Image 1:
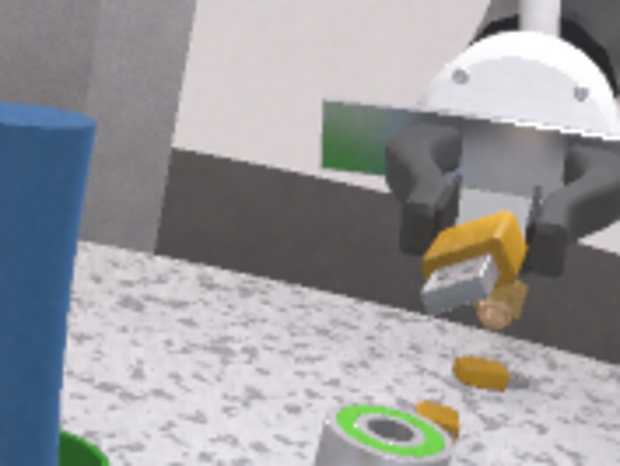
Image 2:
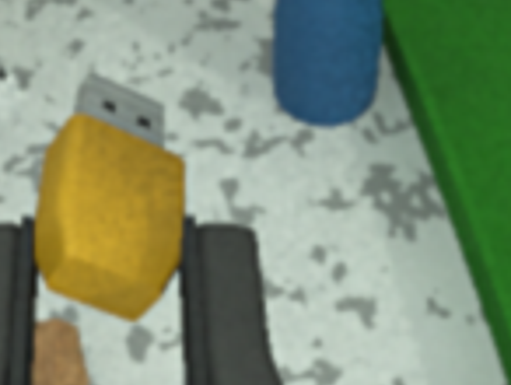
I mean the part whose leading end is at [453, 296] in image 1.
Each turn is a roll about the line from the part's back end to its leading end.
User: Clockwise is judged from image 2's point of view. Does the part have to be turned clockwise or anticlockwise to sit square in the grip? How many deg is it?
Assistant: 28 degrees anticlockwise
